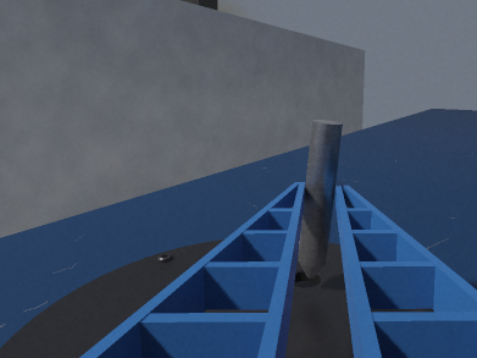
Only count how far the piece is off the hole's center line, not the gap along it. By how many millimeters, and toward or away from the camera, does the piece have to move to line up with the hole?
8.6 mm away from the camera.

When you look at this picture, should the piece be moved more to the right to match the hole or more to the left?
left

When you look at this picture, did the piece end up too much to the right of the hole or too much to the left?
right

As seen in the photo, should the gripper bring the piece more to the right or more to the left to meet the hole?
It should bring it more to the left.

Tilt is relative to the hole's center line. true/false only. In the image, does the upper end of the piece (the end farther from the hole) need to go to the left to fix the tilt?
true
